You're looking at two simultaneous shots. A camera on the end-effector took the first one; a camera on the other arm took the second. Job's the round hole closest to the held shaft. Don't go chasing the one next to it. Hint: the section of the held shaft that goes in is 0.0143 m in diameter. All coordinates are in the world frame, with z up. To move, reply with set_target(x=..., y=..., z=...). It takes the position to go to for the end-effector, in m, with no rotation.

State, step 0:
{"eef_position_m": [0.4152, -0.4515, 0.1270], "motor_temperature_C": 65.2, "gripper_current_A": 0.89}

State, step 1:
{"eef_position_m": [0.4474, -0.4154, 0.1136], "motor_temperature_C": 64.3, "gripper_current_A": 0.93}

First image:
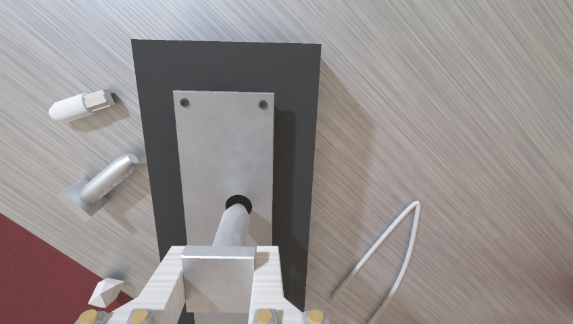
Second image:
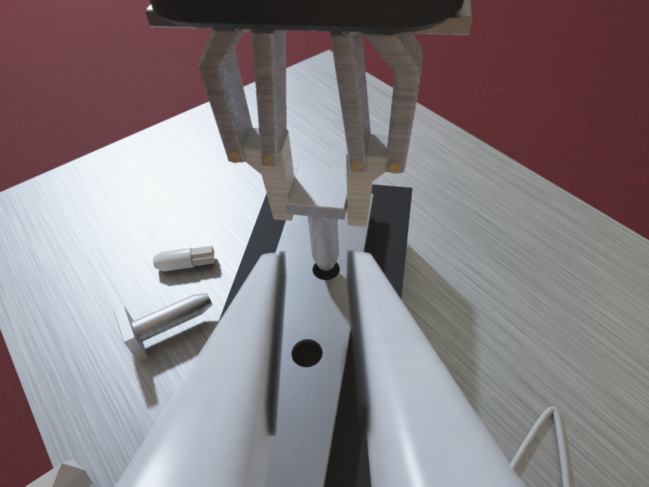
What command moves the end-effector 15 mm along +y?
set_target(x=0.4474, y=-0.4004, z=0.1136)
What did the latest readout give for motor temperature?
64.3 C
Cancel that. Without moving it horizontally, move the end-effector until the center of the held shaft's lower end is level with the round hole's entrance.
set_target(x=0.4474, y=-0.4154, z=0.1094)
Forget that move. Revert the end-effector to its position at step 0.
set_target(x=0.4152, y=-0.4515, z=0.1270)
